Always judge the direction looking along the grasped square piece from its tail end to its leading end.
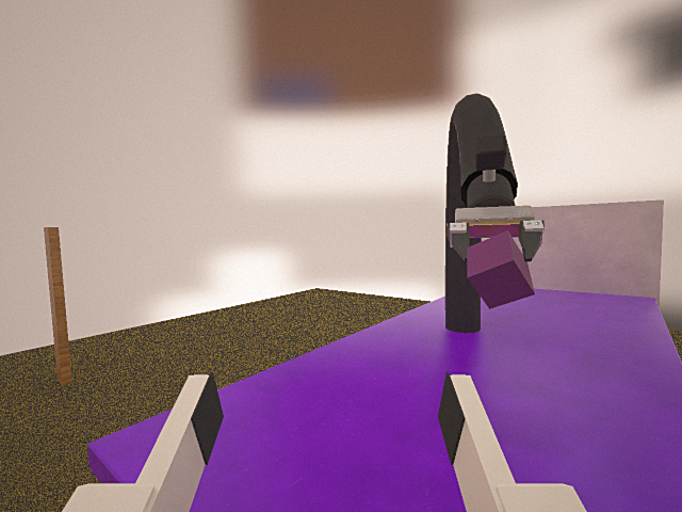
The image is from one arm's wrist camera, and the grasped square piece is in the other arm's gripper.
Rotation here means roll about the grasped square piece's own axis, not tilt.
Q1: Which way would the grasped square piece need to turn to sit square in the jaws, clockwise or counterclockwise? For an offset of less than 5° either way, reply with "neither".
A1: counterclockwise
